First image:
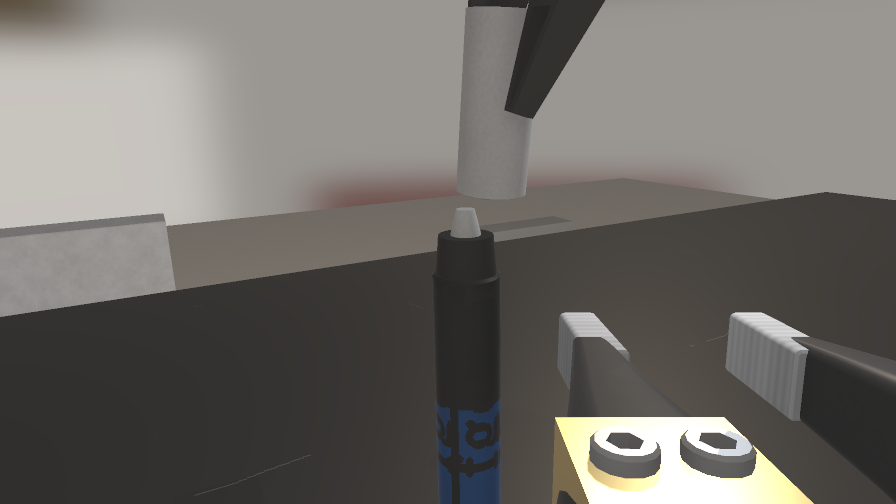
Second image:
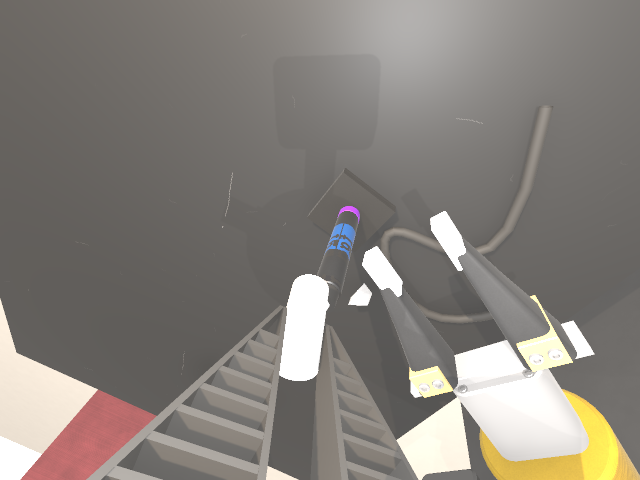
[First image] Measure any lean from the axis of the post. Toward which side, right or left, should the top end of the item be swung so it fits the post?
left

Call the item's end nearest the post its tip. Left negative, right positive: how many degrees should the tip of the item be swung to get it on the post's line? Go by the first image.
4°

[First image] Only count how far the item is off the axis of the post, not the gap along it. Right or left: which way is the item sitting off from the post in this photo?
right

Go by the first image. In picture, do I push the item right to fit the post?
No

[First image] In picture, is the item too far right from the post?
Yes

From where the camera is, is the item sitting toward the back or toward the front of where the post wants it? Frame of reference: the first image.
back

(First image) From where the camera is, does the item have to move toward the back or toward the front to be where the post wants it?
front

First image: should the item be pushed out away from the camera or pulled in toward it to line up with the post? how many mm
pulled in toward the camera, 14.8 mm

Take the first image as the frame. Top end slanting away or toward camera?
toward

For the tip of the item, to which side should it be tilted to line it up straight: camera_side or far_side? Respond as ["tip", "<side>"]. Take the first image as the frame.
["tip", "camera_side"]

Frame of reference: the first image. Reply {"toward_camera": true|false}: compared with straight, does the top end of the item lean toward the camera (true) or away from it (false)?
{"toward_camera": true}
